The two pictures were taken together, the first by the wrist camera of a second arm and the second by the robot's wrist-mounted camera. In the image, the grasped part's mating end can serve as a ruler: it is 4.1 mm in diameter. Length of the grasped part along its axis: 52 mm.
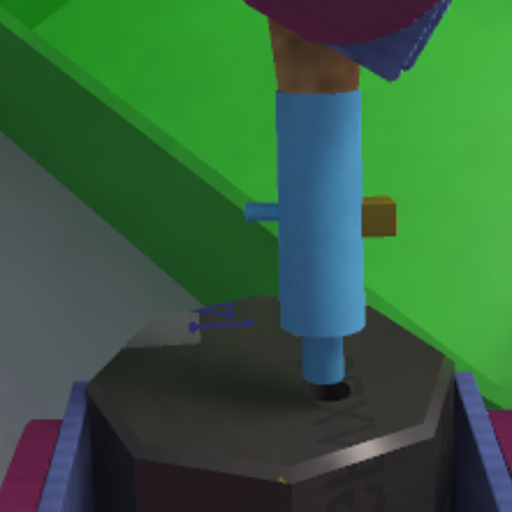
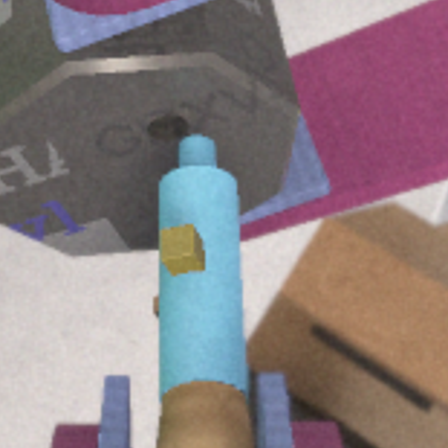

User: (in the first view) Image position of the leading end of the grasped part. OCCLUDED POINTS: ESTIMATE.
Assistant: [323, 377]
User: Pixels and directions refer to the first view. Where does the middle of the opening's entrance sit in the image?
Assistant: [328, 390]
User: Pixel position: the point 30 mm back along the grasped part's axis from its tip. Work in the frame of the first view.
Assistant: [317, 76]
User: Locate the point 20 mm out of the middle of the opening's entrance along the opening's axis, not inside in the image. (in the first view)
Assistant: [322, 203]
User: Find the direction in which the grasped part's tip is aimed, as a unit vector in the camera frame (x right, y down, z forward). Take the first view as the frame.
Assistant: [0.02, 1.00, 0.04]
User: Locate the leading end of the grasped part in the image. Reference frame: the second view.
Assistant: [196, 145]
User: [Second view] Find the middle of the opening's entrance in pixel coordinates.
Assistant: [168, 128]
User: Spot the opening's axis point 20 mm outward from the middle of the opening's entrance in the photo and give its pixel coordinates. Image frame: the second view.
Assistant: [194, 289]
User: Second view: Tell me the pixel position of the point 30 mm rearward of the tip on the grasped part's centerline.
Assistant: [203, 413]
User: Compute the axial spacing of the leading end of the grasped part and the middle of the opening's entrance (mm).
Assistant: 2.8 mm
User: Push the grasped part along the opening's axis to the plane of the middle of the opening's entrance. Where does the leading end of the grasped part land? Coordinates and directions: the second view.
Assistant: [193, 124]
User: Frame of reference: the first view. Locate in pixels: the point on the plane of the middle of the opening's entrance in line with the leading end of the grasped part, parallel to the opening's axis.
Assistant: [324, 403]
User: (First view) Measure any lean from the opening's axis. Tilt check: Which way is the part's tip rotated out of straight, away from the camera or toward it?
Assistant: The tip is rotated 7° toward the camera.
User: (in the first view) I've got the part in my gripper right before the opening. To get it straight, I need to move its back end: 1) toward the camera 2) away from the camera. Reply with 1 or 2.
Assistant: 1
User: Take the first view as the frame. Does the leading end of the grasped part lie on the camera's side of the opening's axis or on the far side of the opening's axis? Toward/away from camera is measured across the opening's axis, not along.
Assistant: Camera's side
